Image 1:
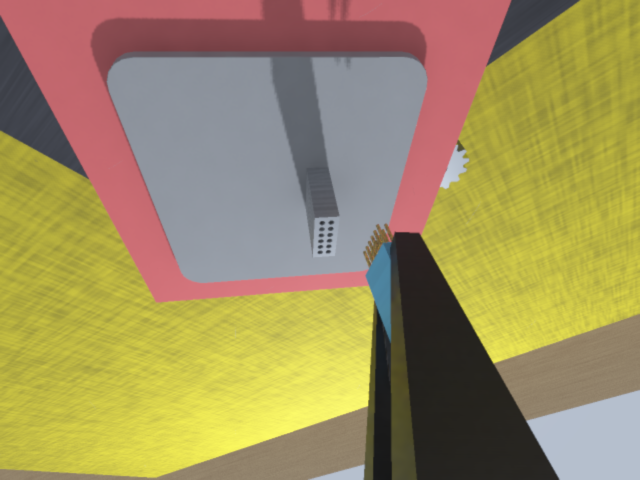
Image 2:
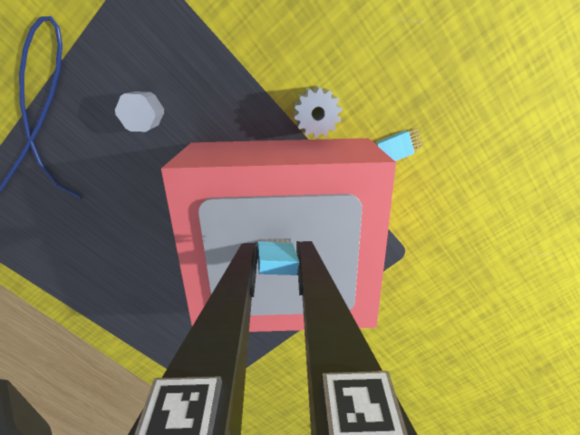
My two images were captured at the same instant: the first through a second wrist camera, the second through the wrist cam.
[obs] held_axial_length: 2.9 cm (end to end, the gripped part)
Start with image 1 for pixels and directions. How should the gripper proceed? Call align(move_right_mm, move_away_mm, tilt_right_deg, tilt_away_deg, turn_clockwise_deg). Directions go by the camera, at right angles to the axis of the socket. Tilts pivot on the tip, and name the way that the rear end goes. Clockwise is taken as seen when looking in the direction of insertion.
align(-13.8, -3.8, -6, -8, -7)

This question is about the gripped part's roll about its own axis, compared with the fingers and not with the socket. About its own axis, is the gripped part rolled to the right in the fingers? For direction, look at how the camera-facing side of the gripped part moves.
Yes
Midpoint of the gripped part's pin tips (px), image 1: (374, 238)
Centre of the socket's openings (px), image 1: (325, 238)
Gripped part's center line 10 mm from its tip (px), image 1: (386, 267)
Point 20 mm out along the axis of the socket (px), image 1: (336, 296)
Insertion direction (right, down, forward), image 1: [-0.13, -0.74, 0.66]
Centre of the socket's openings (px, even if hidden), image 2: (275, 265)
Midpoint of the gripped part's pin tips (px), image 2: (274, 242)
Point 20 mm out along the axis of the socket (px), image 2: (274, 289)
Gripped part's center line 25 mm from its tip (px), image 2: (278, 264)
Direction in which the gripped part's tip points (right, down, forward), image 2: [-0.12, -0.29, 0.95]
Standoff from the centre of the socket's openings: 1.4 mm
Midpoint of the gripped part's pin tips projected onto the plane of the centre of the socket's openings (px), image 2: (274, 241)
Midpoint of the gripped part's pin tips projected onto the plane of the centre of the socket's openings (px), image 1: (373, 235)
